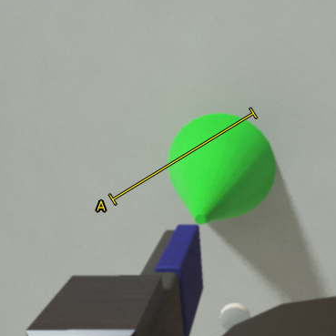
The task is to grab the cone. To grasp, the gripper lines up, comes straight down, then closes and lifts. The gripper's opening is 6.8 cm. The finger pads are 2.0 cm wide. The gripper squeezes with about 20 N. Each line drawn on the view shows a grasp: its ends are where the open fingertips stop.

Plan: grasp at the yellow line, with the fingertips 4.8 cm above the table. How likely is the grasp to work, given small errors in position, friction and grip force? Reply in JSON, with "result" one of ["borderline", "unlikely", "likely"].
{"result": "unlikely"}
